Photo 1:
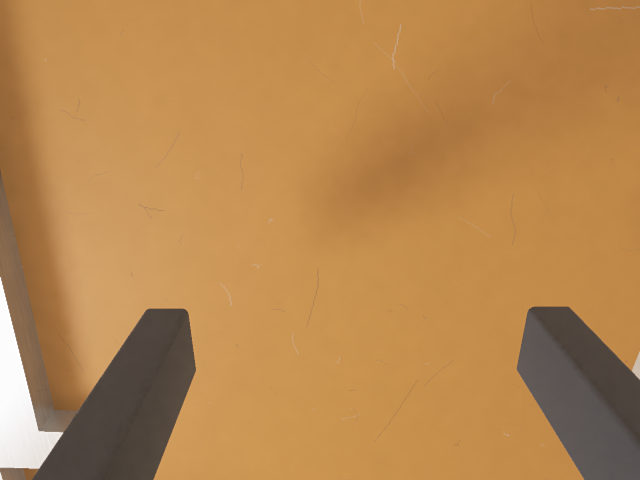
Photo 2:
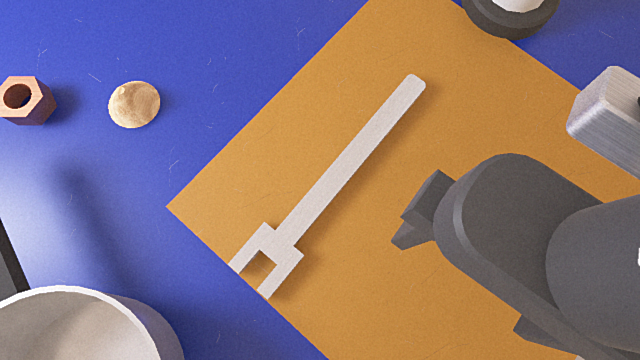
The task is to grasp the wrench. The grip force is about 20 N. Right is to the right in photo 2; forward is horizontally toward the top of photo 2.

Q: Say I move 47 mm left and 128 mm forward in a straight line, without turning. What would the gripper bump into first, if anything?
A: Nothing
